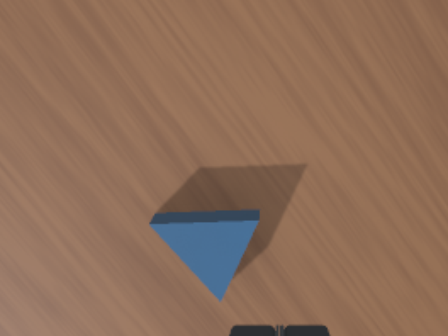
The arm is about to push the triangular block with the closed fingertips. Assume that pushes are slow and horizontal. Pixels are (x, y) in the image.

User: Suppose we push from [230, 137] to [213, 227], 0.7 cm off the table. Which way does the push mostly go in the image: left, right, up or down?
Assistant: down

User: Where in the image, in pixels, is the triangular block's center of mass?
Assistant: [211, 243]

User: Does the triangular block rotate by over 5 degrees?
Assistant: No.
